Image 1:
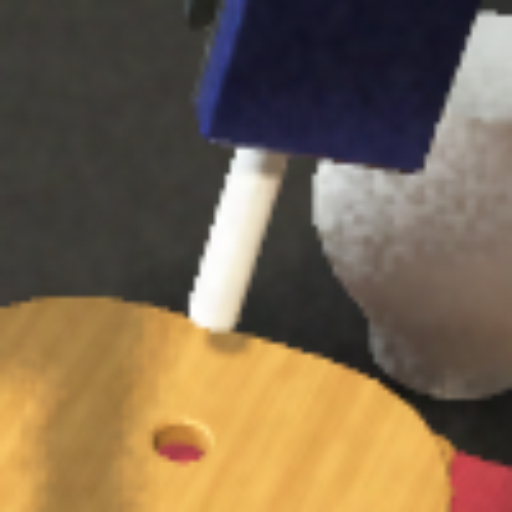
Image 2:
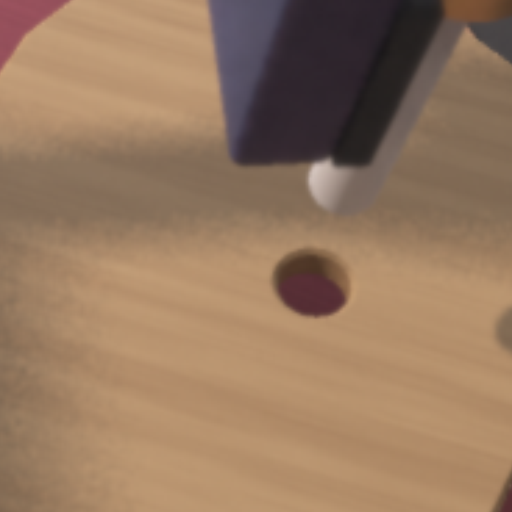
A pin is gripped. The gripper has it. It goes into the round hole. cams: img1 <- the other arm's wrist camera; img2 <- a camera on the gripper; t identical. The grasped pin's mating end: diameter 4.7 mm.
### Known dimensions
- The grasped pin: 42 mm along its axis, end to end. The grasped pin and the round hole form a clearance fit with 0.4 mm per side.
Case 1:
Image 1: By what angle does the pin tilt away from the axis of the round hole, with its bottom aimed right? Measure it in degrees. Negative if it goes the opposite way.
-10
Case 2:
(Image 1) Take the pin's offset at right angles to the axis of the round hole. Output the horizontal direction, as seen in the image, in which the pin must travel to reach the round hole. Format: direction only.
left
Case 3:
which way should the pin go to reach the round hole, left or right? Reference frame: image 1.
left
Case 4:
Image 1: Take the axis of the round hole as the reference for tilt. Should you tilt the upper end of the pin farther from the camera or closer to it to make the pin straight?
closer
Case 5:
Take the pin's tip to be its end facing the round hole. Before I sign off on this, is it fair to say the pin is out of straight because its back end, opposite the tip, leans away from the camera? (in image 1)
Yes
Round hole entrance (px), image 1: (182, 440)
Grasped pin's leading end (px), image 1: (212, 314)
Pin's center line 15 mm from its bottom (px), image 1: (251, 188)
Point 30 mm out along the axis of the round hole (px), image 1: (200, 204)
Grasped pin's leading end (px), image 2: (343, 184)
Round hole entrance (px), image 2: (314, 283)
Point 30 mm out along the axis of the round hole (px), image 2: (361, 41)
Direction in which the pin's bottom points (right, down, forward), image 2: [0.02, 0.42, 0.91]
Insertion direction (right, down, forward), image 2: [0.08, 0.57, 0.82]
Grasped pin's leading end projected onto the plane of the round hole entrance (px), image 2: (319, 305)
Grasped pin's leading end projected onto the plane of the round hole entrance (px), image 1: (202, 439)
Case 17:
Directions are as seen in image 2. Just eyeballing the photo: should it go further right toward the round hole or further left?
It should go further left.
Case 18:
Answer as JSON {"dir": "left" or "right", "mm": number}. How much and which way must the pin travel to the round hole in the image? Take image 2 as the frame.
{"dir": "left", "mm": 1}
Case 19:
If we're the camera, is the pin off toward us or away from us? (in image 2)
toward us
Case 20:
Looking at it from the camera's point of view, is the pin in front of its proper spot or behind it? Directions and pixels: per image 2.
front
